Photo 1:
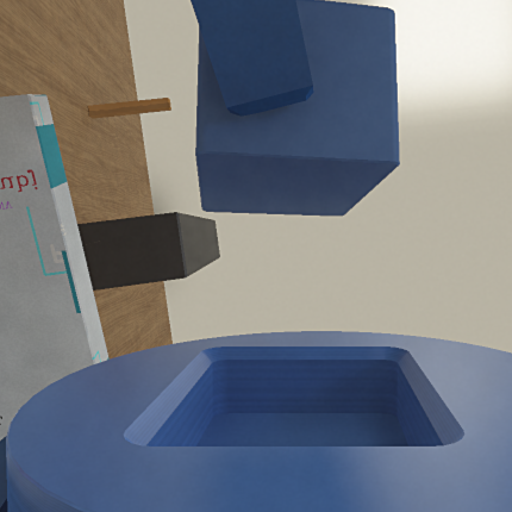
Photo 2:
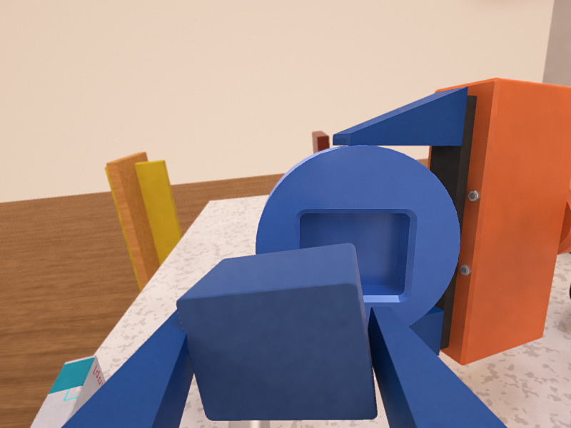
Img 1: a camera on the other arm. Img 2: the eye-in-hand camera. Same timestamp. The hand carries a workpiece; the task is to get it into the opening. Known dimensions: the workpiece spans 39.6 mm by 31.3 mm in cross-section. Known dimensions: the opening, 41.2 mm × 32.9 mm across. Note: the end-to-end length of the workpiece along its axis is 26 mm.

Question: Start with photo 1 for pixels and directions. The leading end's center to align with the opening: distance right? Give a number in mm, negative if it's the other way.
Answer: 2.3
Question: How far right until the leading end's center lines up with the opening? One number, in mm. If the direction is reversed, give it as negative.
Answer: 2.3
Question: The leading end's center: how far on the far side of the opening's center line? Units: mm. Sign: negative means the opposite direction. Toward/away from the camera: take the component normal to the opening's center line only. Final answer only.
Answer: 23.8
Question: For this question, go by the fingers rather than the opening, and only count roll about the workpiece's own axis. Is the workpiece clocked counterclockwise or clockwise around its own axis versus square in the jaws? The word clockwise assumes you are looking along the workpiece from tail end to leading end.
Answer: Counterclockwise
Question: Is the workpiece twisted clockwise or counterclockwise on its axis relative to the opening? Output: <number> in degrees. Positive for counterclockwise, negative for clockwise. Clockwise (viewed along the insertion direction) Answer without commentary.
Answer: 11
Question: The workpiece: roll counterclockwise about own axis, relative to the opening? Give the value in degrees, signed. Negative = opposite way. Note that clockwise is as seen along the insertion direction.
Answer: 11
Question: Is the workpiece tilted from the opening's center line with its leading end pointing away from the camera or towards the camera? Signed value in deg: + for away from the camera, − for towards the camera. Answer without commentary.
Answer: -11
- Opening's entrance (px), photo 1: (300, 381)
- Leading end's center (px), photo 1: (286, 191)
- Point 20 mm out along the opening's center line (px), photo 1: (300, 242)
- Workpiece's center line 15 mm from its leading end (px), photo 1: (286, 114)
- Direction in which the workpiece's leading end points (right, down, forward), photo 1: [0.01, 0.99, -0.15]
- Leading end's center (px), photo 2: (293, 301)
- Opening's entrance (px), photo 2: (354, 257)
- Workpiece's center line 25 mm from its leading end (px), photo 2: (274, 355)
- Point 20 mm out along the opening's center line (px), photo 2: (367, 278)
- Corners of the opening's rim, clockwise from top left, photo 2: (300, 214), (412, 214), (405, 297), (299, 297)
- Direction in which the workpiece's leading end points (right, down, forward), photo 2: [0.19, -0.20, 0.96]
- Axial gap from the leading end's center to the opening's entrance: 28.6 mm
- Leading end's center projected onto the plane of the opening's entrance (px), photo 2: (291, 266)
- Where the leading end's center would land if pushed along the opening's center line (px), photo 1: (286, 345)
